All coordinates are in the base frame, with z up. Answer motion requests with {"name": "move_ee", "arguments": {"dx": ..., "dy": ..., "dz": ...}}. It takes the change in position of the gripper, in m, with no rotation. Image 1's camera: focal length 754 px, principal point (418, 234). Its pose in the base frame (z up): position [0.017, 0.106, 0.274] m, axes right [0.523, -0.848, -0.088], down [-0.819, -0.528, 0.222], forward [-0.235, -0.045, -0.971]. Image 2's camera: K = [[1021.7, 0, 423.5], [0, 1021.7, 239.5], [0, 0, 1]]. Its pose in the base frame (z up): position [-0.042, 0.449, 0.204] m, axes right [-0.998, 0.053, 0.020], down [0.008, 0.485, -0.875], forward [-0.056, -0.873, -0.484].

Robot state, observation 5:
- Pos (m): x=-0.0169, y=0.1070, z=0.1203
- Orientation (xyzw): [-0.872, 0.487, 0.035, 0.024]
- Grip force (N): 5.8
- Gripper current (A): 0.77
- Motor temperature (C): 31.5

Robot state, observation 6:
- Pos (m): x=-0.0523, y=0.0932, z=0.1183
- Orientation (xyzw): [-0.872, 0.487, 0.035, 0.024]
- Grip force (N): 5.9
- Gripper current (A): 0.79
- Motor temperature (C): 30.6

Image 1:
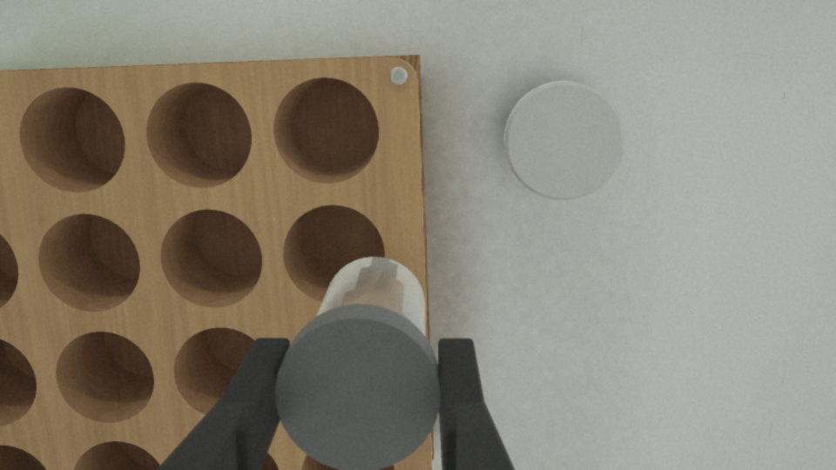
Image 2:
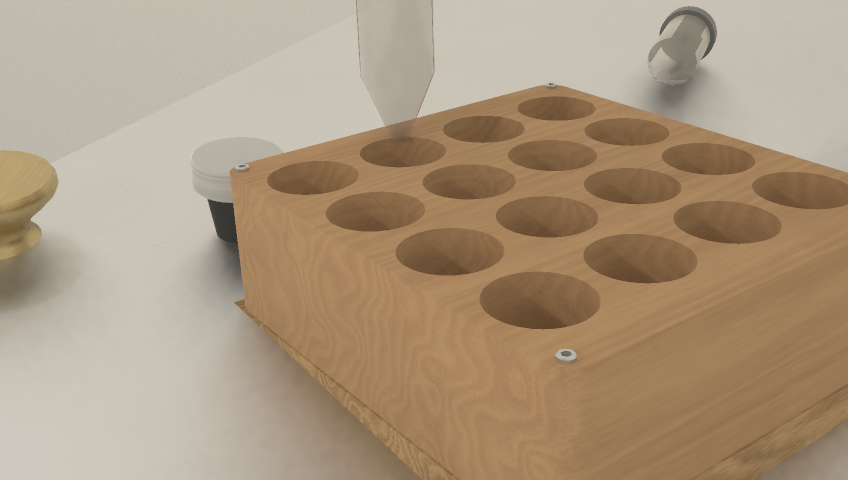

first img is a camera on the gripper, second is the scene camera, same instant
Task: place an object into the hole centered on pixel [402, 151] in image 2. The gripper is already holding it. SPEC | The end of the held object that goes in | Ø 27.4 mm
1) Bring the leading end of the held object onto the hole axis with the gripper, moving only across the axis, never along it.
{"name": "move_ee", "arguments": {"dx": -0.0006, "dy": 0.0159, "dz": 0.0011}}
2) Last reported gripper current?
0.79 A
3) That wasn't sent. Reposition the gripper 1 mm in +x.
{"name": "move_ee", "arguments": {"dx": 0.0010, "dy": 0.0000, "dz": 0.0000}}
